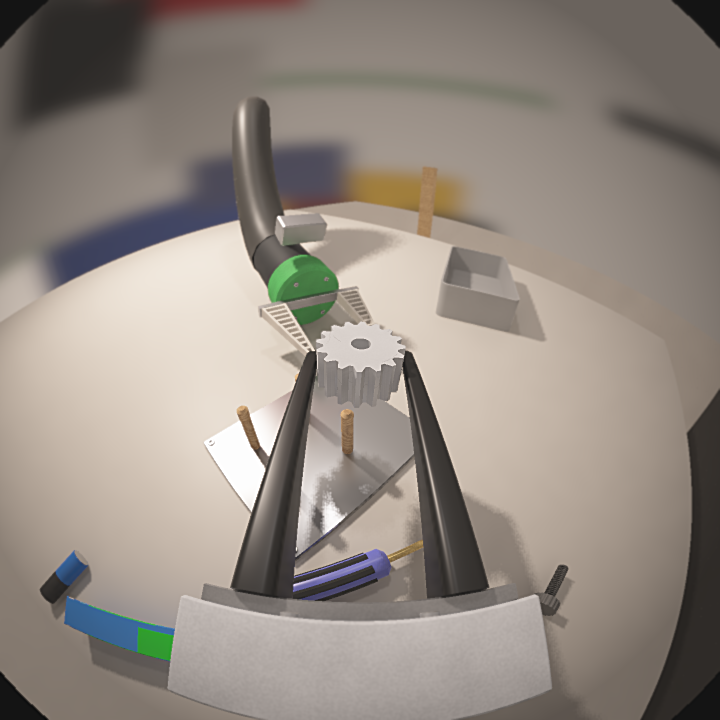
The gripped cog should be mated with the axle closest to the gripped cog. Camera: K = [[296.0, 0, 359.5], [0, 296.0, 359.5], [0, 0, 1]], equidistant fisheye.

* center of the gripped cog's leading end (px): (358, 378)
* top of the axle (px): (347, 411)
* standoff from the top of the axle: 26.8 mm
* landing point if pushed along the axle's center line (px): (357, 411)
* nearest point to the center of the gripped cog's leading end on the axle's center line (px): (347, 378)
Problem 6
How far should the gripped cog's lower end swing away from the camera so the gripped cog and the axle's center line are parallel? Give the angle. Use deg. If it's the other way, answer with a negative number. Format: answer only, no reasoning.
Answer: +1
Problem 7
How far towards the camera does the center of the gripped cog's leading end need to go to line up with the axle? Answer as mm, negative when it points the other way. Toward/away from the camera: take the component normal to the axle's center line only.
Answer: +0.6
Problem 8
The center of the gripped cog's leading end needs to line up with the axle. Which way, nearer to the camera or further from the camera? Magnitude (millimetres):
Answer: 0.6 mm nearer
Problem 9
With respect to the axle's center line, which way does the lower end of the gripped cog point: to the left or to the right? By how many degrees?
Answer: 2° left
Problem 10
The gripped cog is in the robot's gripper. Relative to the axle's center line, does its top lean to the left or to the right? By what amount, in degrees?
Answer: 2° right
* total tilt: 2°
